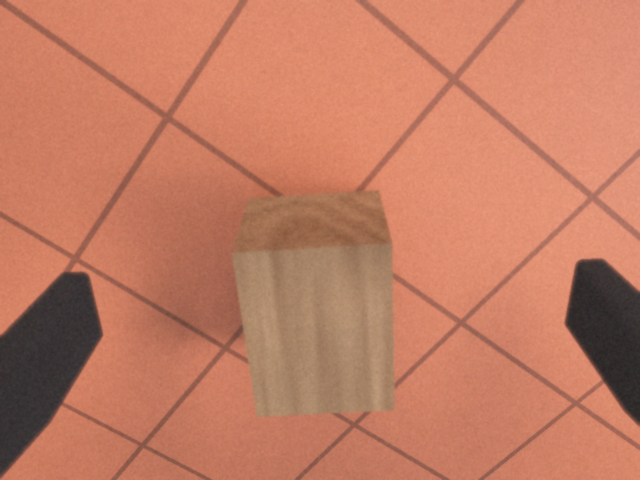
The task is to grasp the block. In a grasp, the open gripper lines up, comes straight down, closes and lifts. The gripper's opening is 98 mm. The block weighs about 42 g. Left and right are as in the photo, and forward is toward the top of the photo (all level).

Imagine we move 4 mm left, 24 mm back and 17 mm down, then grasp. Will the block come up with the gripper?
No

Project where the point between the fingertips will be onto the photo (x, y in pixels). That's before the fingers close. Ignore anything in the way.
(315, 344)

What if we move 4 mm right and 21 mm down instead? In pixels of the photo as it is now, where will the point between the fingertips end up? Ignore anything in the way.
(346, 253)

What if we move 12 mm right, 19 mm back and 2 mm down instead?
(382, 365)

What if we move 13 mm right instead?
(392, 300)
